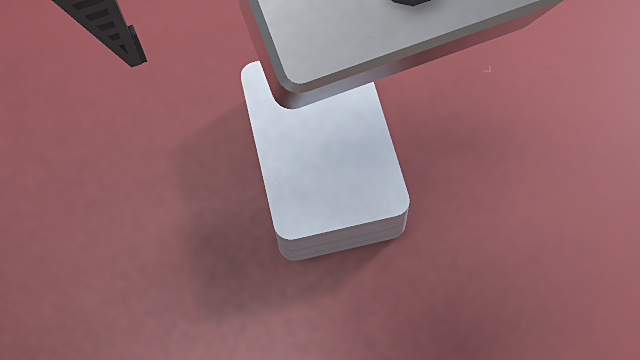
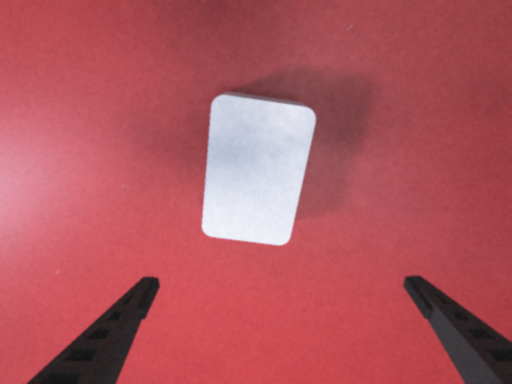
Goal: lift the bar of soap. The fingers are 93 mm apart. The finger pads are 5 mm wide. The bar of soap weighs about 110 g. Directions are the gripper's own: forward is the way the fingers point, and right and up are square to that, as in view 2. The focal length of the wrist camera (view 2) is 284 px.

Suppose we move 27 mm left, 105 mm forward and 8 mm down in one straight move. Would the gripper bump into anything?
Yes.

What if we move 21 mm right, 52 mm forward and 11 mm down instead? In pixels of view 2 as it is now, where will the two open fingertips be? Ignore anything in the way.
[229, 233] and [394, 233]

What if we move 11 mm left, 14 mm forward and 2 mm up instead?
[142, 256] and [361, 255]
